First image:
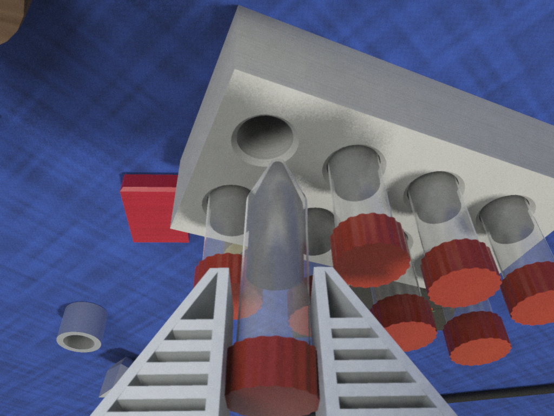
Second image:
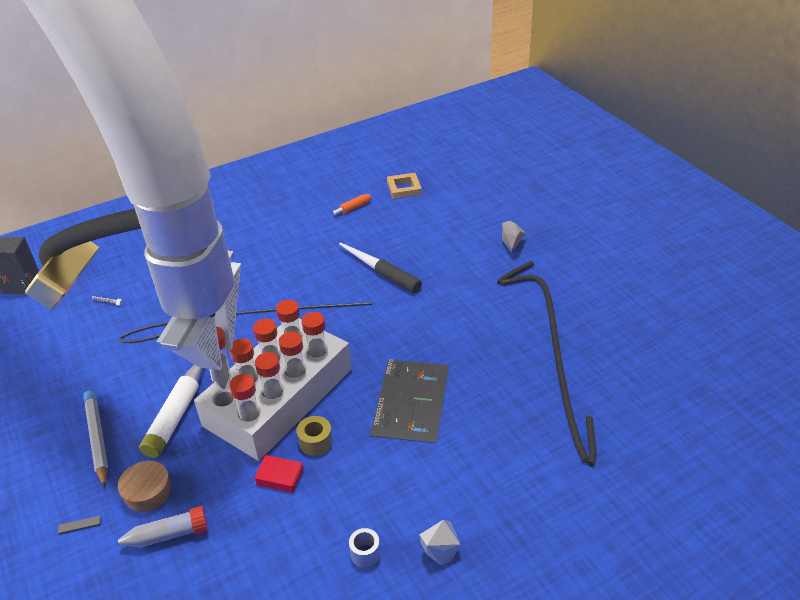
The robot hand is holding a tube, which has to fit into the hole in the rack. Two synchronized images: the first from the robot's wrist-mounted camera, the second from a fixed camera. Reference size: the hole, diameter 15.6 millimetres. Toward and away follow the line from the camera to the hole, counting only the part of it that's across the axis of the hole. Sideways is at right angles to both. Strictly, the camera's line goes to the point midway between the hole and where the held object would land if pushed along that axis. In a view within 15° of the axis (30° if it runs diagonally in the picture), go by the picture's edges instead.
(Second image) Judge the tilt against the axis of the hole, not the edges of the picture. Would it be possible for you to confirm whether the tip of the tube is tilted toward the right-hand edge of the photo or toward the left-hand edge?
It is tilted toward the left-hand edge.
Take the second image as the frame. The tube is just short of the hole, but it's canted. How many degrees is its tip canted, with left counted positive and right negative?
+1.5°
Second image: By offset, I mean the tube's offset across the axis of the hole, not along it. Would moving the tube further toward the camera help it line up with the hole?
Yes
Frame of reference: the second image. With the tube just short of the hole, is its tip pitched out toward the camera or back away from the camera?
Back away from the camera
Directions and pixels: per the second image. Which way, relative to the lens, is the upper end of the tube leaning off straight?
Toward the lens
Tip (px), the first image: [277, 163]
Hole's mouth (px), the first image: [265, 141]
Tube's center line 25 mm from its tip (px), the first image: [275, 241]
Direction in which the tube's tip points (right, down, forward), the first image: [0.02, -0.78, 0.63]
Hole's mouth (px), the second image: [223, 397]
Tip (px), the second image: [223, 387]
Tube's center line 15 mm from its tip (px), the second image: [220, 375]
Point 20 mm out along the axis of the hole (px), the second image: [219, 380]
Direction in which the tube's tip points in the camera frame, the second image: [-0.01, 0.71, 0.71]
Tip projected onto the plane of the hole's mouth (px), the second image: [225, 394]
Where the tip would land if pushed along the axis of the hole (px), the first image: [277, 142]
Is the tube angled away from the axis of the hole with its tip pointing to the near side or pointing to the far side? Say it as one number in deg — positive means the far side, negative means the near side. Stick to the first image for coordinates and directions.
-3.4
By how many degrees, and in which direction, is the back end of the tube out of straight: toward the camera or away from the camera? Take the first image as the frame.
3.4°, away from the camera
